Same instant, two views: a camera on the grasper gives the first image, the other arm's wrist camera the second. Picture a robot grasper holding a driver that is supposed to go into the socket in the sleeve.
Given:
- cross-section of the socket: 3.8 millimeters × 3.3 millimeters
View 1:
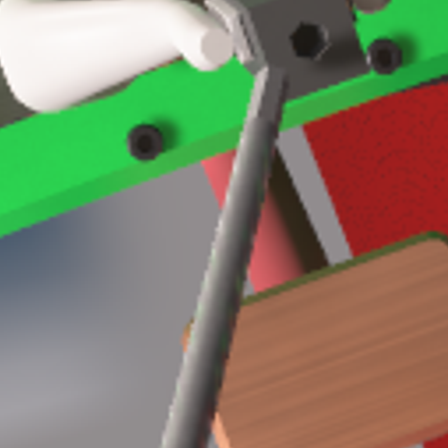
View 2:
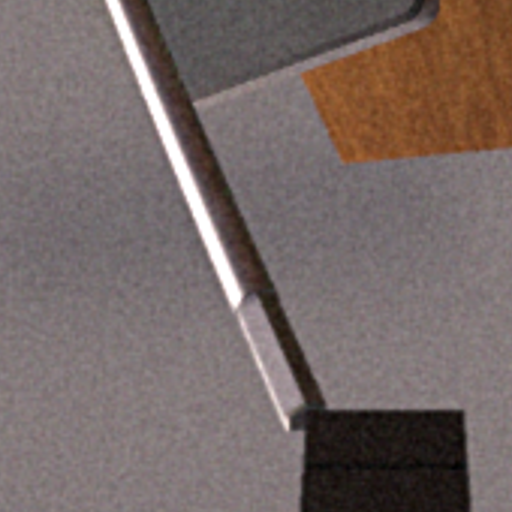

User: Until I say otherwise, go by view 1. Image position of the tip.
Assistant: x=273, y=78

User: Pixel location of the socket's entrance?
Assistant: x=309, y=40

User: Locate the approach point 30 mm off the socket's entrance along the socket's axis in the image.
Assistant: x=382, y=93

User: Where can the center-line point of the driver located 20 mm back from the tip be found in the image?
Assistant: x=246, y=193

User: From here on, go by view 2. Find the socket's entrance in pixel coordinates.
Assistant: x=385, y=471

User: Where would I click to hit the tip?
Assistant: x=307, y=418

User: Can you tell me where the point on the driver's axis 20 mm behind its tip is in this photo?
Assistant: x=214, y=207

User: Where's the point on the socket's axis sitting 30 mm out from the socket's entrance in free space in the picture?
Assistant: x=385, y=219

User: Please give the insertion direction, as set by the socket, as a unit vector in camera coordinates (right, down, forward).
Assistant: [0.00, 0.44, -0.90]

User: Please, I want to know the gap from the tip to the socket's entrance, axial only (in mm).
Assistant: 3.2

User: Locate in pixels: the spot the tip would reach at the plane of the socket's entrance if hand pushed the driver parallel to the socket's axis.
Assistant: x=304, y=451

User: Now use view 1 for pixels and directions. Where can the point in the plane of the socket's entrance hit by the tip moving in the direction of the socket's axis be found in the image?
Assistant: x=267, y=73

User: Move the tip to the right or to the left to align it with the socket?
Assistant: Right

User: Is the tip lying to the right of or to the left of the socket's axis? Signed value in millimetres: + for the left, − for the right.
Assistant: 3.9

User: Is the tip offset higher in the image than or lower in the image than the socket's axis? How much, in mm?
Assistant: 3.3 mm lower

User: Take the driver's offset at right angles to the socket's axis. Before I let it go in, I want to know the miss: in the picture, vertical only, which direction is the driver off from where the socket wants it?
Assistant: Down

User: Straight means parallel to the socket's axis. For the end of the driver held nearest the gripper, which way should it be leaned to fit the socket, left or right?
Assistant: right

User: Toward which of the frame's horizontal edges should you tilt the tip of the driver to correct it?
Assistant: Toward the bottom edge

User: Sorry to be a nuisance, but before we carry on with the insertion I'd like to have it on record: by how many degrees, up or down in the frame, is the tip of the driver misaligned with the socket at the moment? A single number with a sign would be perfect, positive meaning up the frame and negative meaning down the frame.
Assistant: +21°

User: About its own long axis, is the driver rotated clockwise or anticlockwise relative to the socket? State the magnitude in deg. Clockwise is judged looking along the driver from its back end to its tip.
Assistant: 5° clockwise

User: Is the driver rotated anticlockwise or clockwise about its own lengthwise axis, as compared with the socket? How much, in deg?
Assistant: 5° clockwise
